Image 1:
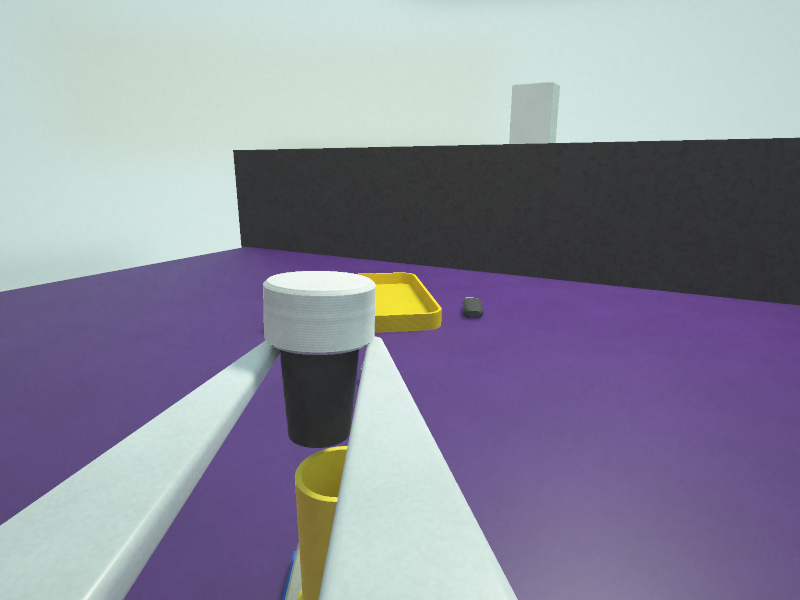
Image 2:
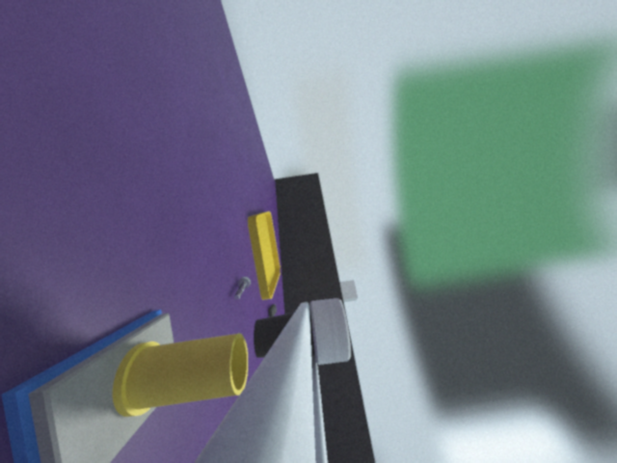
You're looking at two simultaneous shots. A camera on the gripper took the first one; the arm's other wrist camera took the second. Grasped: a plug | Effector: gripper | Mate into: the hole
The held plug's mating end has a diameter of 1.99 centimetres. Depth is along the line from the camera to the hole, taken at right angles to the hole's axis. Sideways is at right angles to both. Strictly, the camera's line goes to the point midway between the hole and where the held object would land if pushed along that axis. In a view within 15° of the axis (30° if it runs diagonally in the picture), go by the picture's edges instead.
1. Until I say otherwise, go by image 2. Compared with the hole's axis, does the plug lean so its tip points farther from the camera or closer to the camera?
Closer

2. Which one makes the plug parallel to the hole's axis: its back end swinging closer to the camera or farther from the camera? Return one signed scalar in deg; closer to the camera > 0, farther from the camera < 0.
3

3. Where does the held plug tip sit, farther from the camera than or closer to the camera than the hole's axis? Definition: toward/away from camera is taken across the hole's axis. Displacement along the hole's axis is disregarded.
Farther

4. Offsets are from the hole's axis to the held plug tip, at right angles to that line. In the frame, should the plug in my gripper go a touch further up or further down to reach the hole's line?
down

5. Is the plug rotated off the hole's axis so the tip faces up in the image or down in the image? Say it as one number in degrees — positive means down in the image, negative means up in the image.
-1

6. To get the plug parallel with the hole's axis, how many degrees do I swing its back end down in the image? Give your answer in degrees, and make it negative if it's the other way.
-1
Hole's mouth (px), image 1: [341, 471]
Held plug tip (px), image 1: [319, 432]
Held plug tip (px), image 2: [257, 338]
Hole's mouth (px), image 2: [239, 362]
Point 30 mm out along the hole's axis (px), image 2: [306, 352]
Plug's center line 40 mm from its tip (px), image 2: [340, 328]
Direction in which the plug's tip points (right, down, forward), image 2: [-0.99, 0.10, -0.03]
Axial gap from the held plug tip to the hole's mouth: 7.3 mm
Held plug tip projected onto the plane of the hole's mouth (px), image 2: [242, 340]
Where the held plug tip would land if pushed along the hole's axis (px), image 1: [320, 455]
